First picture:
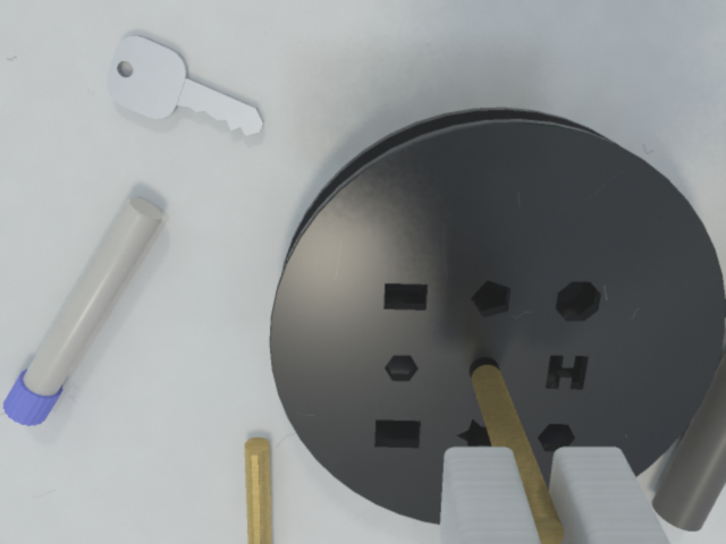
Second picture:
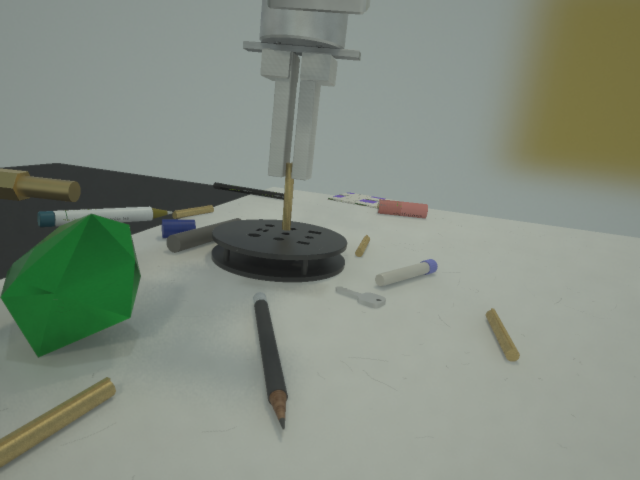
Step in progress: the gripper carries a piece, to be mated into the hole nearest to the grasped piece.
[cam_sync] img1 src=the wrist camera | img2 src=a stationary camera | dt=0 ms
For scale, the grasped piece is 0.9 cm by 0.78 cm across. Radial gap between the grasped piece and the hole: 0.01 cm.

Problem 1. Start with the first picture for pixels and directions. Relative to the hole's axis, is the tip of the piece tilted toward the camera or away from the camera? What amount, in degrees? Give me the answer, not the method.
Away, 2°
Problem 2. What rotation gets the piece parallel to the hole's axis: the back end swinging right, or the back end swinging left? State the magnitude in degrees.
Left, 1°
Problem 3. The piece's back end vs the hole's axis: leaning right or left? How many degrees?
Right, 1°
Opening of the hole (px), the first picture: [484, 370]
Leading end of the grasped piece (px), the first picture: [486, 378]
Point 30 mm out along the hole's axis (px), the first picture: [506, 437]
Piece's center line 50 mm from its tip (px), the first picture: [531, 502]
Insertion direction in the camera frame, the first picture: [0.00, -0.37, 0.93]
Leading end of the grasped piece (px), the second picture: [286, 229]
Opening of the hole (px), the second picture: [285, 233]
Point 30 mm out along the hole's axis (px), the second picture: [288, 200]
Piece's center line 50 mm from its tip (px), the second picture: [290, 173]
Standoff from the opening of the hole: 0.0041 m
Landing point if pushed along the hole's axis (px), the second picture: [285, 233]
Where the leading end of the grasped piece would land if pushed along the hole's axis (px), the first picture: [483, 370]
